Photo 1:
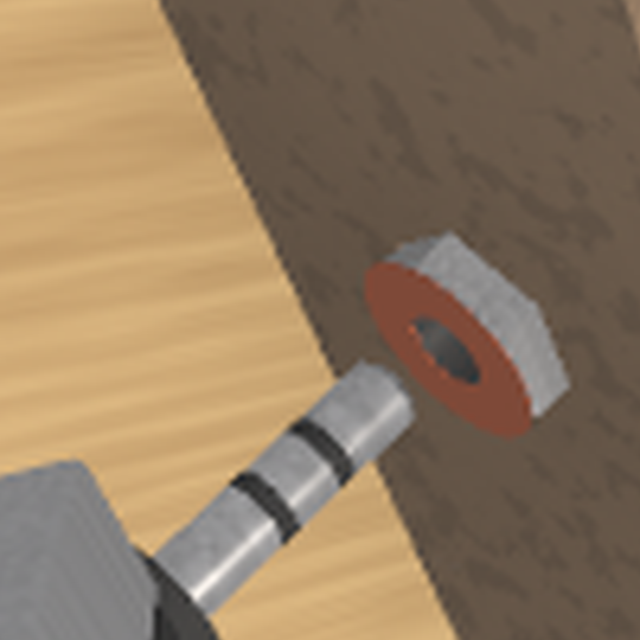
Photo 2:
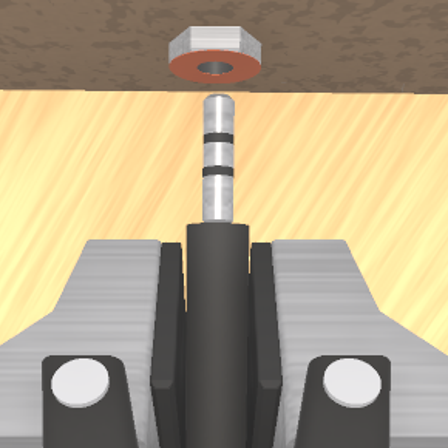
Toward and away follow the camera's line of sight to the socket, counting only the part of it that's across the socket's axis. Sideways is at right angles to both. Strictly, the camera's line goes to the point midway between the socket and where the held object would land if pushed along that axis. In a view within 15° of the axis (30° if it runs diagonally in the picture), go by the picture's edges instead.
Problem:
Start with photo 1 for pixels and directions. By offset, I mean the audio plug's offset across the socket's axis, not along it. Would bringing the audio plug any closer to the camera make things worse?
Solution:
No
